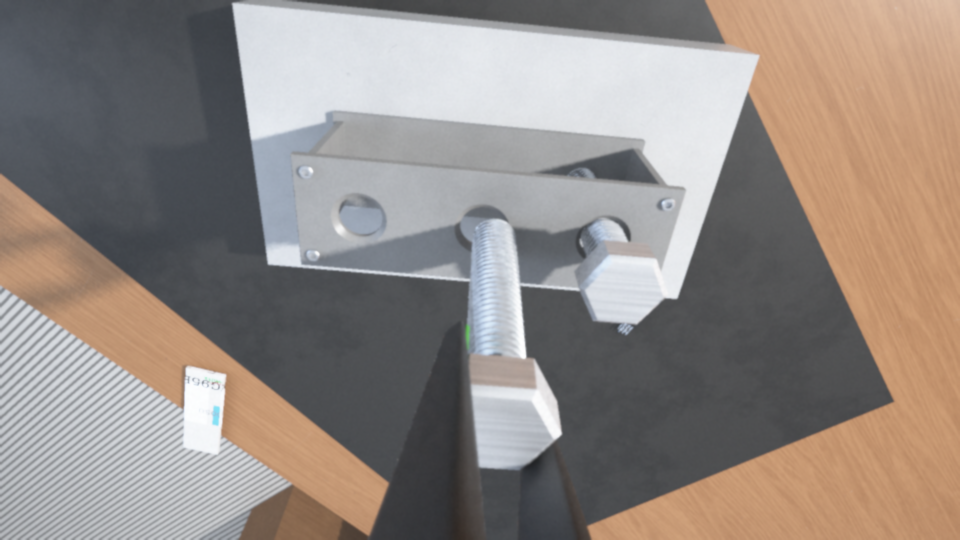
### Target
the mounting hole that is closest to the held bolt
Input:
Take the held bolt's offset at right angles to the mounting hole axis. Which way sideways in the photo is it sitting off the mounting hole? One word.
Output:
right

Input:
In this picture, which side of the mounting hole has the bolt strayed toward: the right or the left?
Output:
It has strayed toward the right.

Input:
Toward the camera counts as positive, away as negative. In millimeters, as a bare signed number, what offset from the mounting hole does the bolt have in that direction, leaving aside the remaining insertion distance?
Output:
-2.2

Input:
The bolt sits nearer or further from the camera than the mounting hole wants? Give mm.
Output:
Further, 2.2 mm.

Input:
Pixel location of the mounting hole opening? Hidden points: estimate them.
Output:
(481, 229)

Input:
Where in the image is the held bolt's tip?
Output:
(494, 237)

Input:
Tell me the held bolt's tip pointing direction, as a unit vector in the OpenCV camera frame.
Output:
[0.02, -0.51, 0.86]

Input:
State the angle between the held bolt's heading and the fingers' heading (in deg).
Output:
0 degrees

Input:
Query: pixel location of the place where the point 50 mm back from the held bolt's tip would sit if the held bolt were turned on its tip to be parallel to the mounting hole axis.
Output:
(495, 316)

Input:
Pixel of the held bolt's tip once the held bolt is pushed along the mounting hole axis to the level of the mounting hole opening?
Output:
(494, 235)

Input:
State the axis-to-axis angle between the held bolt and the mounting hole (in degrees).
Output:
0 degrees
